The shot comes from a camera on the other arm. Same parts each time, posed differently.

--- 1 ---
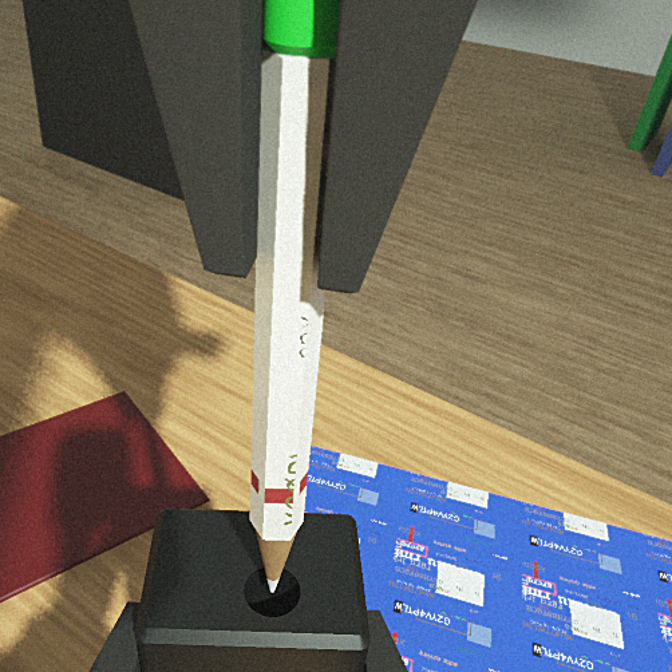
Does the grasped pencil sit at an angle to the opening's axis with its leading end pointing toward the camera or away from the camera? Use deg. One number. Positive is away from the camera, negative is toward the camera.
0

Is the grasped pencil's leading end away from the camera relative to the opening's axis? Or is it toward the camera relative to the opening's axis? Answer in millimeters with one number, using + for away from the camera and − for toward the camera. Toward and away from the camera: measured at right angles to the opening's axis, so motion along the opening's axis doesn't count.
0.0
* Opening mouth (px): (272, 590)
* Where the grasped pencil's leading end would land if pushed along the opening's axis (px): (272, 590)
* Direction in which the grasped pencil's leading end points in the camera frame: [-0.03, 0.81, 0.59]

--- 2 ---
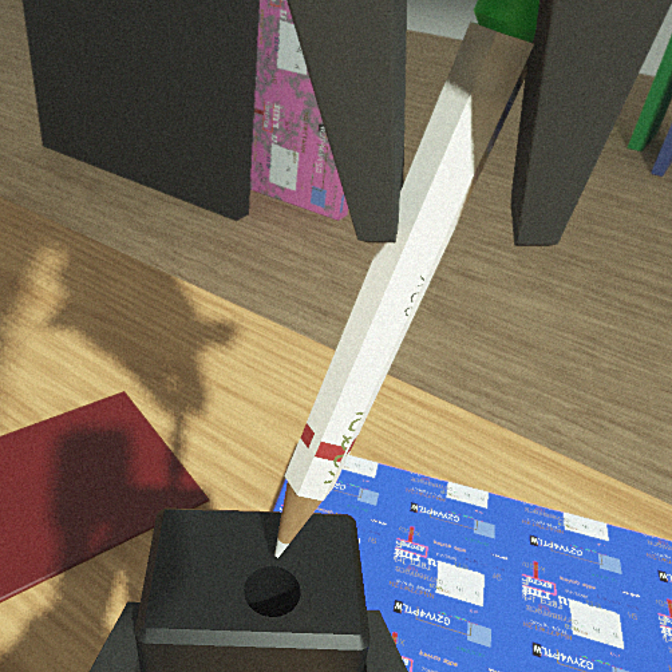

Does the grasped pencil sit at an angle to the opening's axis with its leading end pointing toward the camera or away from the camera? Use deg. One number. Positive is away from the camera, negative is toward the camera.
-5

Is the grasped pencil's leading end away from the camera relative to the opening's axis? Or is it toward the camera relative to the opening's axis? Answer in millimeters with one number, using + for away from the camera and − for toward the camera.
4.7
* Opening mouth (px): (272, 590)
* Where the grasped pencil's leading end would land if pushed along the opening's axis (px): (276, 565)
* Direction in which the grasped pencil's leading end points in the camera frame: [-0.27, 0.81, 0.51]

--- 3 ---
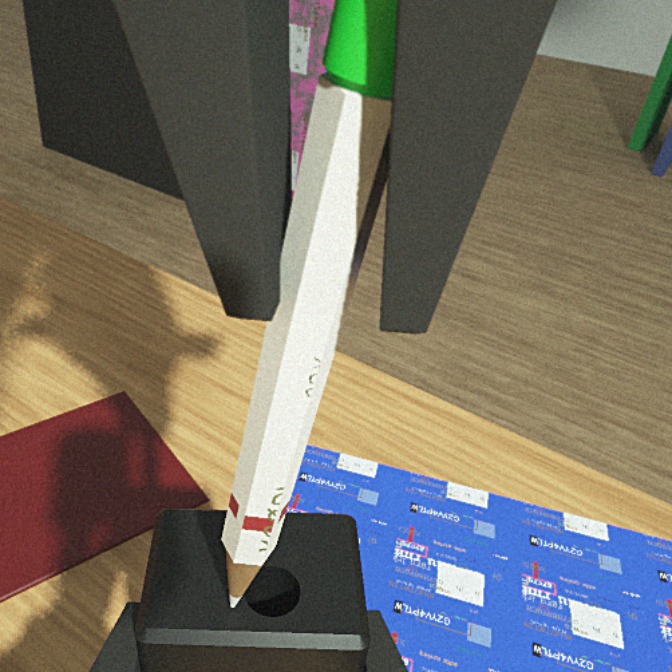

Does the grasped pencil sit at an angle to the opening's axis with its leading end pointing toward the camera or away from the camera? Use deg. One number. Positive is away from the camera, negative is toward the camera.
3

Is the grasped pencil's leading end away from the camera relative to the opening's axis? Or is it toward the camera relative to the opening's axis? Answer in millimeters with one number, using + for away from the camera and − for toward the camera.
-2.8
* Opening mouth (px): (272, 590)
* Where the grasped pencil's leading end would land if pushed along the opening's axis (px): (232, 606)
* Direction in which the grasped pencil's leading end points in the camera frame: [-0.16, 0.76, 0.62]

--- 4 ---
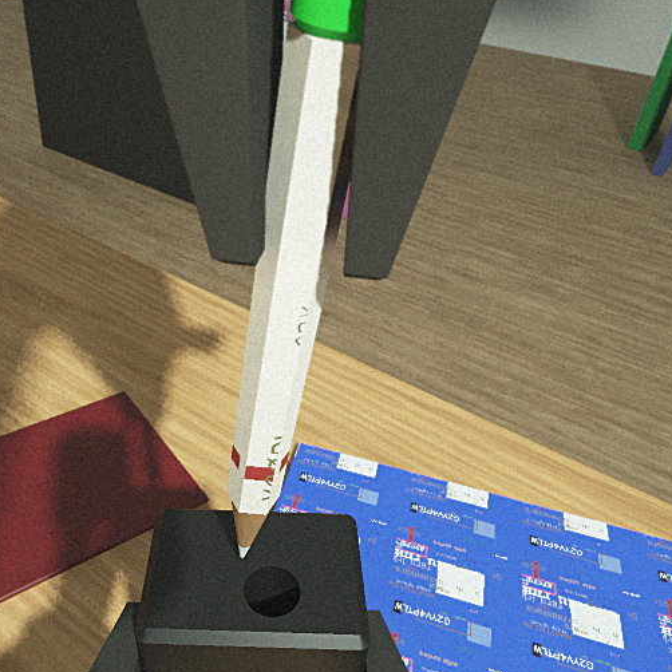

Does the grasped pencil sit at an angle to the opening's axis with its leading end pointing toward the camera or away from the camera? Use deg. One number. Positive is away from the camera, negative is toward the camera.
6

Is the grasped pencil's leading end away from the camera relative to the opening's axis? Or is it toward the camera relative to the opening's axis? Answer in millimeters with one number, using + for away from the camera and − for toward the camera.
4.0
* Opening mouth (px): (272, 590)
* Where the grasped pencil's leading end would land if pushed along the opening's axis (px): (242, 567)
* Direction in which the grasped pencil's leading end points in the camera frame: [-0.11, 0.74, 0.66]

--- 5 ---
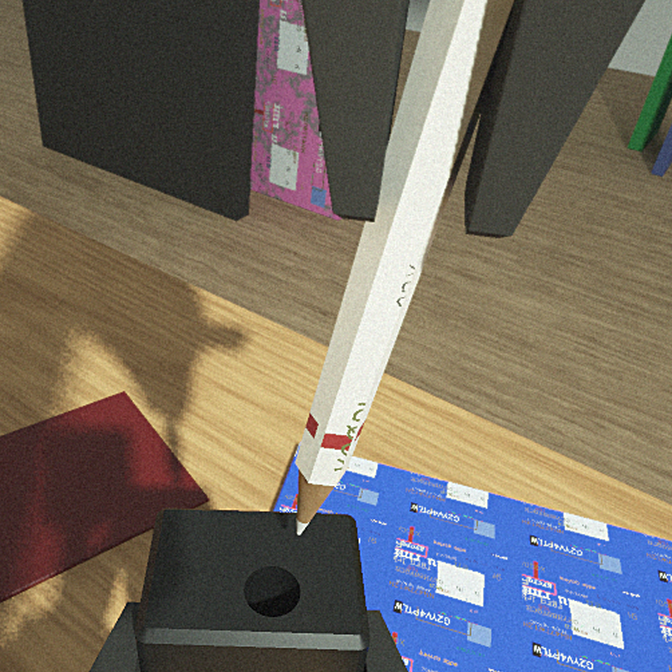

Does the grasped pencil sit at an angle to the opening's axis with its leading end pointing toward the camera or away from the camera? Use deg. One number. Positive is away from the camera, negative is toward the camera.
4

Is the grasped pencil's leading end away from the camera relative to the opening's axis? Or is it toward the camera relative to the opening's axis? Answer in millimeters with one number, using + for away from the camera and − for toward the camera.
6.6
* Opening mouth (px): (272, 590)
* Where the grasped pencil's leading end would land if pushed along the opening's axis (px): (296, 557)
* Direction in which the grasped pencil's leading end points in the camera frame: [-0.15, 0.76, 0.64]

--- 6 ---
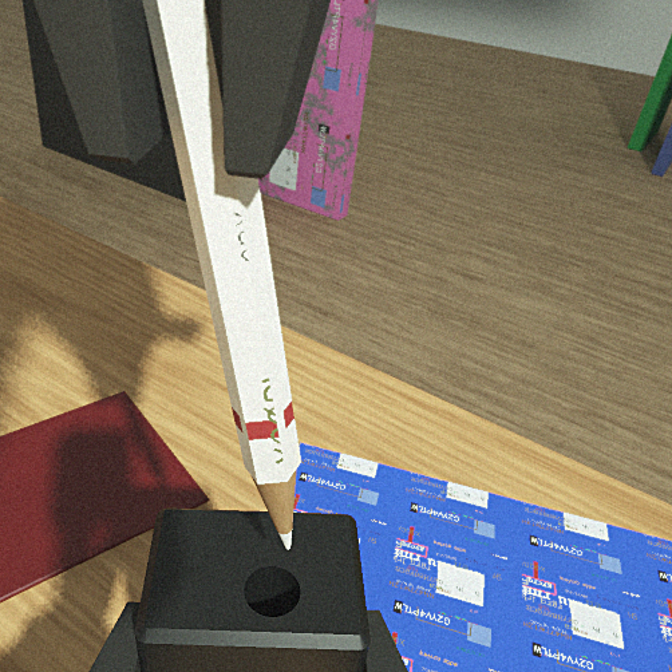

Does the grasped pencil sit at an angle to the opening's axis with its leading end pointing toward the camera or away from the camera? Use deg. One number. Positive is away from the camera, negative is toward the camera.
-2

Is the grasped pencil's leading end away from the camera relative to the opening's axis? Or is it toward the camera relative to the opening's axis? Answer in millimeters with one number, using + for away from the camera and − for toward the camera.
-0.1
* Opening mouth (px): (272, 590)
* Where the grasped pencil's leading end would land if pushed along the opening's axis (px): (284, 592)
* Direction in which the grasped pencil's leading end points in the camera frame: [0.14, 0.83, 0.55]

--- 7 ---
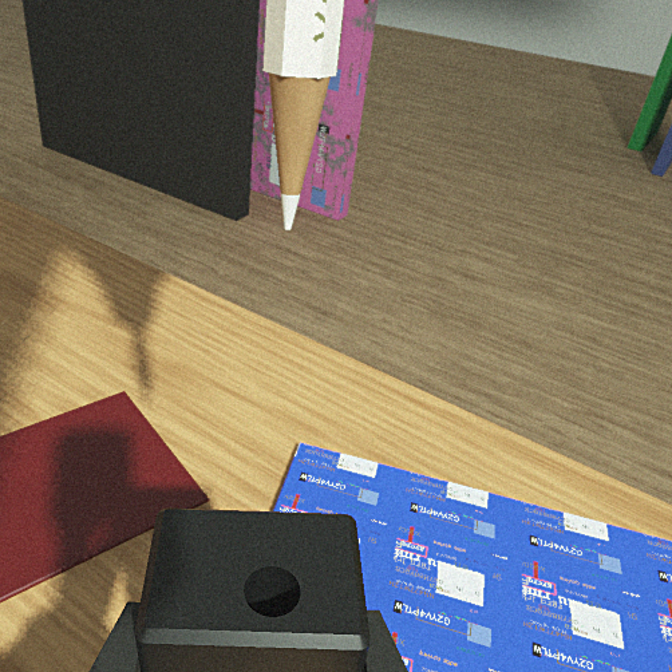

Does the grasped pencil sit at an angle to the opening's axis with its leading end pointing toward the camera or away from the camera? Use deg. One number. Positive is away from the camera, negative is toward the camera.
-8

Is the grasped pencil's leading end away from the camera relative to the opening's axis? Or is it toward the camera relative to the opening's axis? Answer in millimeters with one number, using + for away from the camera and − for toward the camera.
8.8
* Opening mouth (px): (272, 590)
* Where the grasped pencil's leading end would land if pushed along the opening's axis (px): (270, 544)
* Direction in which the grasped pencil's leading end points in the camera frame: [-0.06, 0.88, 0.47]
